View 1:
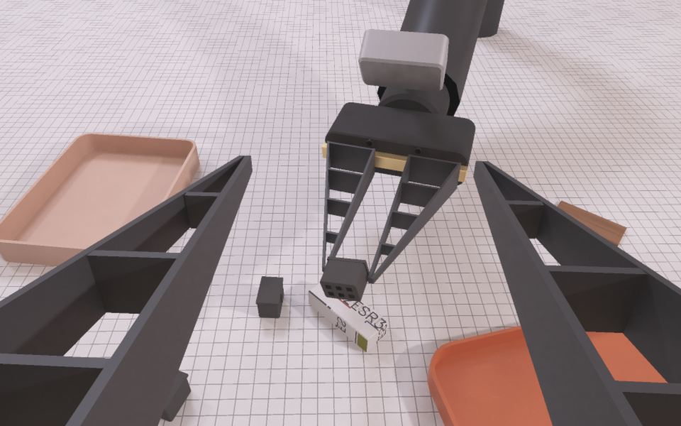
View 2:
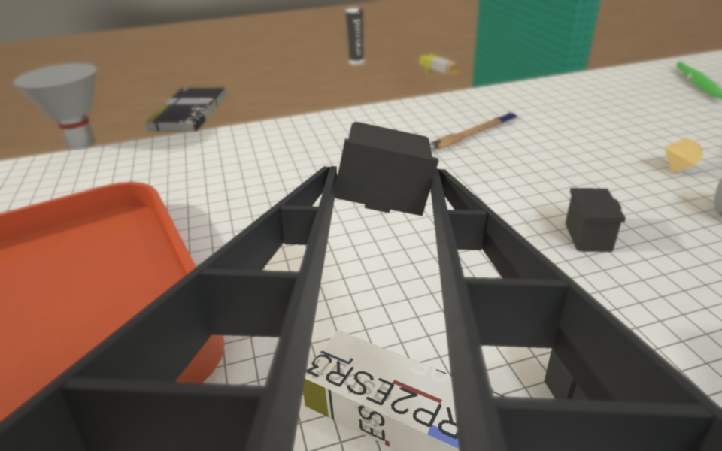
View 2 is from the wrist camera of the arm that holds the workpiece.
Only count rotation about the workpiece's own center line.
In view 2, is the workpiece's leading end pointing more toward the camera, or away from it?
away
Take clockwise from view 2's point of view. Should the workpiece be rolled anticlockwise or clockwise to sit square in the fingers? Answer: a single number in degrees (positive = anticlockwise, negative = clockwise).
11
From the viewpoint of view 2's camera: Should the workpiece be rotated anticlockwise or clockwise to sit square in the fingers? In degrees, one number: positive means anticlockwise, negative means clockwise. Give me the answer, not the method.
11
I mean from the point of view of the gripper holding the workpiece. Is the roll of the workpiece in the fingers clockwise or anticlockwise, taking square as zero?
clockwise
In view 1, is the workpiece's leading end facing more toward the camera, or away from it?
toward
